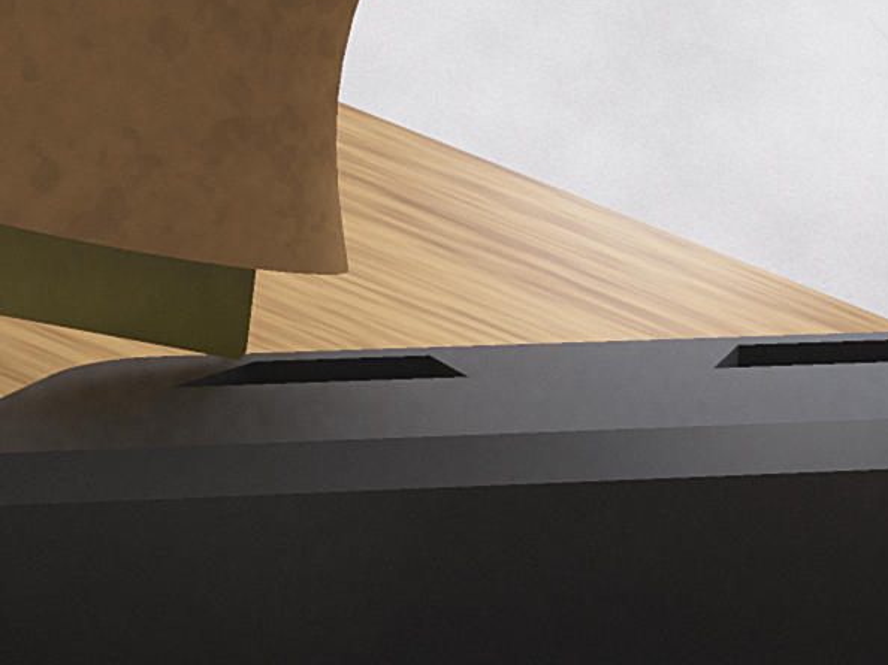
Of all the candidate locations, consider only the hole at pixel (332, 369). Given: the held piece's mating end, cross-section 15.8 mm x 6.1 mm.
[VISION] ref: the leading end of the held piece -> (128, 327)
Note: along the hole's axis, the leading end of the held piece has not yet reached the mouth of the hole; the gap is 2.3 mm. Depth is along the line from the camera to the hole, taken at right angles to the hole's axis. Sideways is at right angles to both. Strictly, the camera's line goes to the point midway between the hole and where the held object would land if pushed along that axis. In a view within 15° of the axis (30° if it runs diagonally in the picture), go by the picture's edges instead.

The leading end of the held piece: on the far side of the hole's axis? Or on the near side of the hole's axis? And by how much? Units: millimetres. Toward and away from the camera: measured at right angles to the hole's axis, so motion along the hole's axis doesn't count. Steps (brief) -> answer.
Tip at (128, 327), hole at (332, 369)
Gap along the axis ≈ 2.3 mm
Pushed straight in, it lands at (134, 364)
Its miss has a component of 24.0 px to the far side
Scale that way ≈ 3.23 px/mm
Offset = 24.0 / 3.23 = 7.4 mm
Answer: 7.4 mm to the far side
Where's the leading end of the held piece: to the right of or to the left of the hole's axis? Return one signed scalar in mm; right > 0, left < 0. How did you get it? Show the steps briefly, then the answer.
Tip at (128, 327), hole at (332, 369)
Gap along the axis ≈ 2.3 mm
Pushed straight in, it lands at (134, 364)
Its miss has a component of 195.4 px left
Scale that way ≈ 17.61 px/mm
Offset = 195.4 / 17.61 = 11.1 mm
Answer: -11.1
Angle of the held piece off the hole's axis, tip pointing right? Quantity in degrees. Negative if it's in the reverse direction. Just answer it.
-13
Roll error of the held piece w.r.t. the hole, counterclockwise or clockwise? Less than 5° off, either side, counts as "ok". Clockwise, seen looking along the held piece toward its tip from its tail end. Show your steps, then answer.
Across its tip, its midline runs from (3, 303) to (249, 350)
Matched to the hole, that would run from (3, 303) to (249, 350)
So it's rolled about 0°
Answer: ok
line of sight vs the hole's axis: 78°
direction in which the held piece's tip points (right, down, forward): [-0.21, 0.94, 0.26]
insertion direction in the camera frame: [0.02, 0.96, 0.29]
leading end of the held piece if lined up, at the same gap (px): (328, 331)
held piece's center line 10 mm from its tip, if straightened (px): (100, 157)
